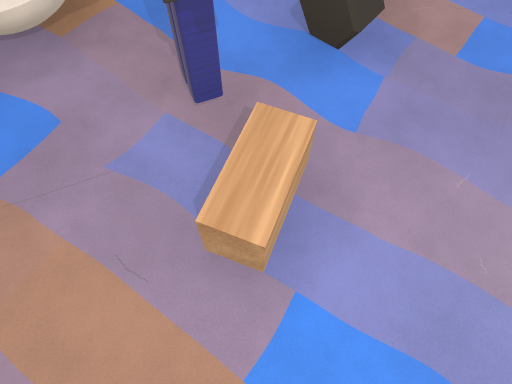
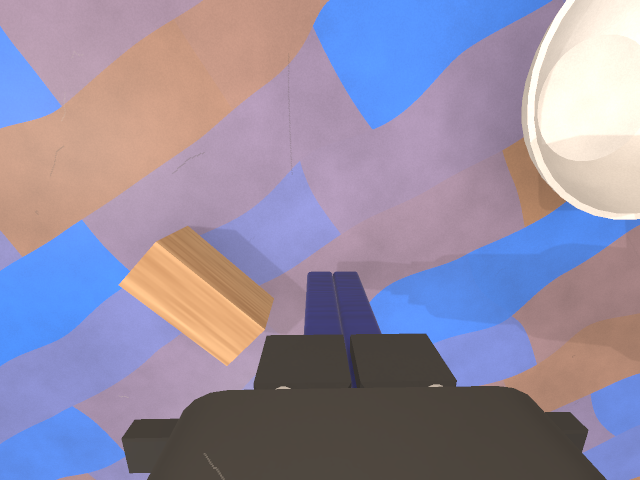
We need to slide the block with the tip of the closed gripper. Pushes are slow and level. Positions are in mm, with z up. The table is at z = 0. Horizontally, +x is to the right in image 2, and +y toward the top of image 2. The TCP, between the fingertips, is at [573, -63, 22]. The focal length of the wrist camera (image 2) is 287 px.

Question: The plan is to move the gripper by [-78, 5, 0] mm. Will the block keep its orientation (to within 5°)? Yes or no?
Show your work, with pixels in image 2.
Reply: The push goes from [332, 285] to [188, 277].
In image 2, it goes mostly left.
The center of mass is at [206, 292]. Projected to the push's height, it's at [203, 295].
The push's line passes above the center of mass.
Pushing left, above the center of mass, turns it counterclockwise.
Answer: No
